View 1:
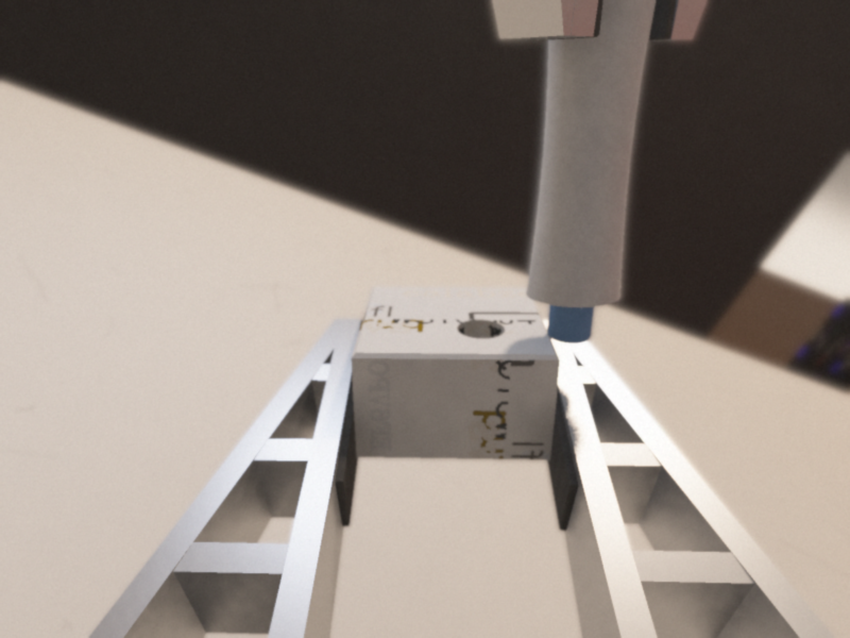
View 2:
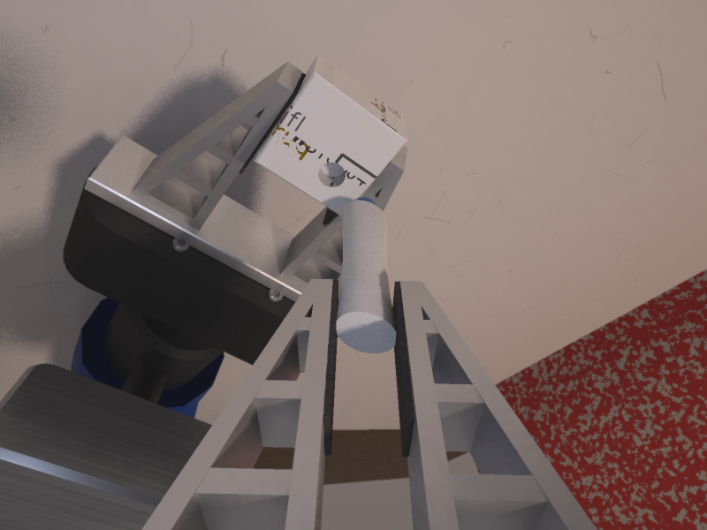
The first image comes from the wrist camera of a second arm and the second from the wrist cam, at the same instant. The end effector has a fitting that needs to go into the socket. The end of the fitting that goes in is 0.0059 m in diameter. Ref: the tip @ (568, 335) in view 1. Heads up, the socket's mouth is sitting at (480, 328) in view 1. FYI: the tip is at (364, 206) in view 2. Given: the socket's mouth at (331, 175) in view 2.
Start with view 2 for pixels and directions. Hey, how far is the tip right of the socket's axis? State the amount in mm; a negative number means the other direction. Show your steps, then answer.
Tip at (364, 206), socket at (331, 175)
Gap along the axis ≈ 0.2 mm
Pushed straight in, it lands at (364, 206)
Its miss has a component of 33.5 px right
Scale that way ≈ 3.95 px/mm
Offset = 33.5 / 3.95 = 8.5 mm
Answer: 8.5

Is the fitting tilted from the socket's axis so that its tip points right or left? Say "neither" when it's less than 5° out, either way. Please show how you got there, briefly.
Tip at (364, 206)
30 mm back along its center line: (365, 278)
If it were straight, that would be at (365, 279)
The difference has a component of 0.0 px right
At about 4.79 px/mm, that's 0.0 / 4.79 = 0.0 mm
Its back end leans asin(0.0 / 30) = 0° that way
Answer: neither

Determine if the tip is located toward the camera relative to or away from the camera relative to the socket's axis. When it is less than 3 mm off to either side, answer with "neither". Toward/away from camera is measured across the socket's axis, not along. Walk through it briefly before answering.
View 2: tip at (364, 206), socket at (331, 175)
View 1: tip at (568, 335), socket at (480, 328)
Let g be the gap along the axis, d the offset away from view 2's camera, and s the offset to the right in view 2
s ≈ 8.5 mm
In view 2 it looks 7.2 mm out along the axis: 0.45 g + 0.89 d - 0.07 s = 7.2
In view 1 it looks -0.4 mm out along the axis: 0.92 g - 0.31 d + 0.25 s = -0.4
Solving: g = 0.2 mm, d = 8.7 mm
Answer: Away
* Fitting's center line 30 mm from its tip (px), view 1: (591, 101)
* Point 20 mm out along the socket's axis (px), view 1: (486, 185)
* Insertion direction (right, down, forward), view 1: [0.00, 0.92, 0.39]
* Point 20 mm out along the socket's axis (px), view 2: (327, 216)
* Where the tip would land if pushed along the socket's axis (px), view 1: (568, 336)

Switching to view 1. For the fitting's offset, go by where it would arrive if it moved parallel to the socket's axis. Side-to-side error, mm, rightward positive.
12.1 mm

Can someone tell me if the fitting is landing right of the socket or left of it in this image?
It's landing right of it.

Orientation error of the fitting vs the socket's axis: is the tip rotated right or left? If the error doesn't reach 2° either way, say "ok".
ok
